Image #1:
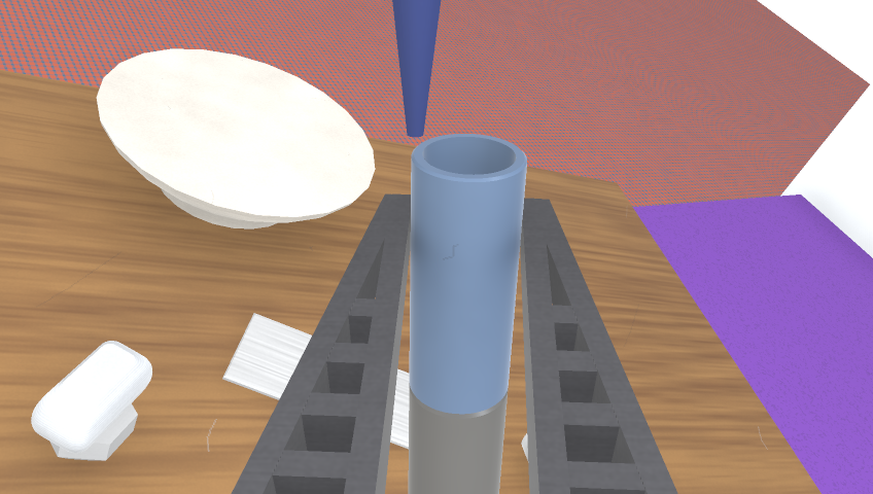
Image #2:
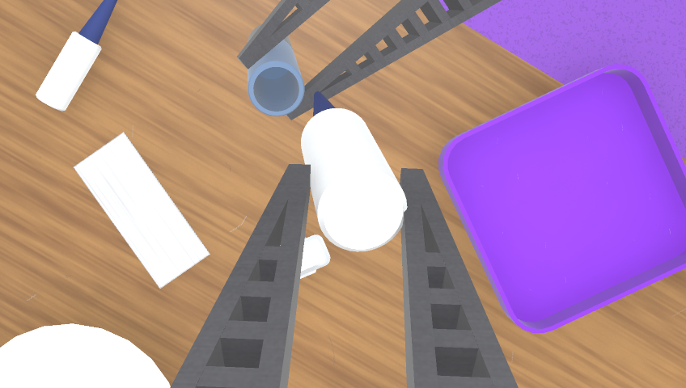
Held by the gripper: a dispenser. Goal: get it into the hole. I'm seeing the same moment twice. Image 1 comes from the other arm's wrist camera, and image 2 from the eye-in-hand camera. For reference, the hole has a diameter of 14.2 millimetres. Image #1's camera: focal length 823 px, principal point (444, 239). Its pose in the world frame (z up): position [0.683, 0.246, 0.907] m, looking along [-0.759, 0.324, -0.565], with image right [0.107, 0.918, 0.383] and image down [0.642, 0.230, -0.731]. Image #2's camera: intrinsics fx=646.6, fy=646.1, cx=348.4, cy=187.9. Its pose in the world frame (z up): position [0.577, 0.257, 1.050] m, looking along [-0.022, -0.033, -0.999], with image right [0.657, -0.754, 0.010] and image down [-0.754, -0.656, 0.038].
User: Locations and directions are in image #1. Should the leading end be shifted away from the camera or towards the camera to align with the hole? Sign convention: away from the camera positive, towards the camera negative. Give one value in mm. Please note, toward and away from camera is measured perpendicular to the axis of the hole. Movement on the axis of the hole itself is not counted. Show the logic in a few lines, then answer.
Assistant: Image #1: leading end at (415, 134), hole at (469, 154)
Image #2: leading end at (317, 95), hole at (276, 89)
Let g be the gap along the axis, d the offset away from image #1's camera, and s the offset to the right in image #1
s ≈ -7.9 mm
In image #1 it looks 2.5 mm out along the axis: 0.92 g + 0.4 d + 0.01 s = 2.5
In image #2 it looks 12.0 mm across the axis (right is positive): -0.85 d - 0.52 s = 12.0
Solving: g = 6.8 mm, d = -9.3 mm
Final answer: 9.3

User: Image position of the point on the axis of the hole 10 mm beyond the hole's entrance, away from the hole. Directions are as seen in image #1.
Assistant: (472, 91)

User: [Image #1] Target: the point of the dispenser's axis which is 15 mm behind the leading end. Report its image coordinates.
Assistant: (416, 25)

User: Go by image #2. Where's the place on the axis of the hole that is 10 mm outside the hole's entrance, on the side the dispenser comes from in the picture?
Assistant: (277, 98)

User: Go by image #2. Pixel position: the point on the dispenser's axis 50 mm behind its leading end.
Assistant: (339, 150)

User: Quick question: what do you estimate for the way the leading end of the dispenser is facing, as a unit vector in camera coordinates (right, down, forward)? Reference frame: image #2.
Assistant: [-0.14, -0.39, 0.91]

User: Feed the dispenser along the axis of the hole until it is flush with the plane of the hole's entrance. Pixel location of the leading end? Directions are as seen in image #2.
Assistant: (315, 89)

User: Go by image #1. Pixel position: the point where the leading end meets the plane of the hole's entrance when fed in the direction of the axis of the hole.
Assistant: (414, 179)
